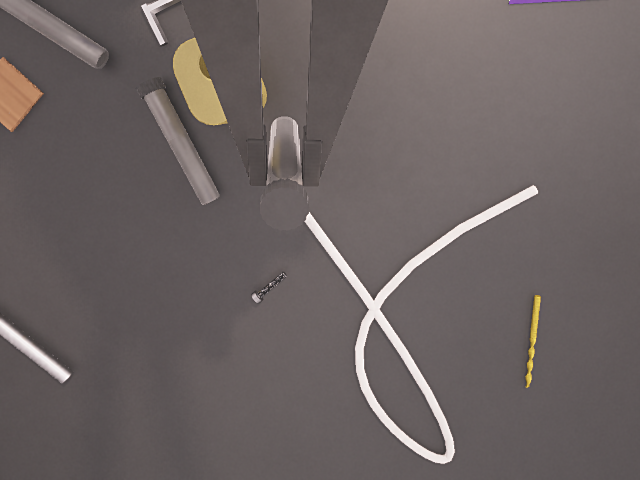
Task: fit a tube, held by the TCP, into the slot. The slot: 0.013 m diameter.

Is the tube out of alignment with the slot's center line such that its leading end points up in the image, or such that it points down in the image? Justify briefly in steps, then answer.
Leading end at (284,129)
50 mm back along its center line: (284,180)
If it were straight, that would be at (274,135)
The difference has a component of 45.6 px down in the image
At about 3.18 px/mm, that's 45.6 / 3.18 = 14.3 mm
Its back end leans asin(14.3 / 50) = 17° that way, so its leading end points up in the image
Final answer: up
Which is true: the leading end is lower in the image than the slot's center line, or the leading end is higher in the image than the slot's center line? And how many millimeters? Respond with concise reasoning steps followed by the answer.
Leading end at (284,129), slot at (213,64)
Gap along the axis ≈ 21.1 mm
Pushed straight in, it lands at (287,127)
Its miss has a component of 63.1 px down in the image
Scale that way ≈ 2.33 px/mm
Offset = 63.1 / 2.33 = 27.1 mm
Final answer: lower, 27.1 mm
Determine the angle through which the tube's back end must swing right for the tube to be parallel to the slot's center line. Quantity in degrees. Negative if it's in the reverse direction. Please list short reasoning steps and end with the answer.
Leading end at (284,129)
50 mm back along its center line: (284,180)
If it were straight, that would be at (274,135)
The difference has a component of 8.9 px right
At about 3.15 px/mm, that's 8.9 / 3.15 = 2.8 mm
Its back end leans asin(2.8 / 50) = 3° that way, so its leading end points left
Final answer: -3
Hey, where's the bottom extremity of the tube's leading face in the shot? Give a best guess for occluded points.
(284,141)
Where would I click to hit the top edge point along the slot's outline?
(212,48)
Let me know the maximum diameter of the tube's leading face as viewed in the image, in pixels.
25 px
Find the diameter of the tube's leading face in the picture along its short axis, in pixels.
24 px
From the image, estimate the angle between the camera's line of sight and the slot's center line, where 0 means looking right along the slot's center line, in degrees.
13 degrees
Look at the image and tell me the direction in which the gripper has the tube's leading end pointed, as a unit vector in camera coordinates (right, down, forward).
[-0.06, -0.53, 0.84]
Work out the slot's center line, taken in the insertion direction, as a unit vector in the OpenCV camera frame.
[-0.01, -0.27, 0.96]
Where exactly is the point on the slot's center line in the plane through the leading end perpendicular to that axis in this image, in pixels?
(202,59)
